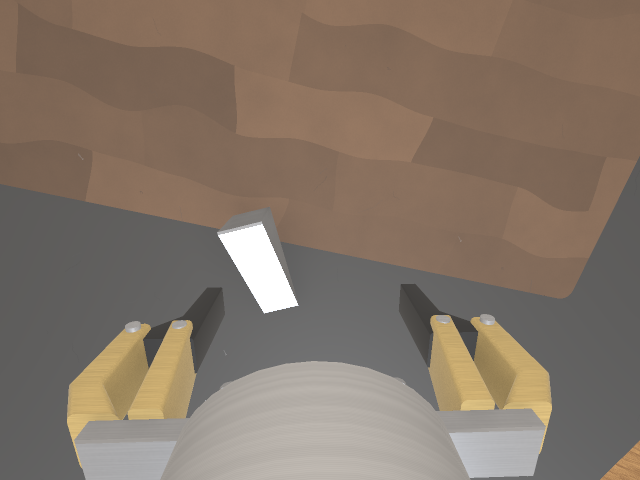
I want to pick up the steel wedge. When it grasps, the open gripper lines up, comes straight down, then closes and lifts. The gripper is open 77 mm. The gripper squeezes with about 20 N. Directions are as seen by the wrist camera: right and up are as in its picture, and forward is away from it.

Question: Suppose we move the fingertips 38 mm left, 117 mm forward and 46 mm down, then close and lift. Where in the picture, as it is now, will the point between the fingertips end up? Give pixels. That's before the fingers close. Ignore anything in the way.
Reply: [267, 332]

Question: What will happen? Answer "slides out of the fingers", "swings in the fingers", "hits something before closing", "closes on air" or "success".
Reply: closes on air
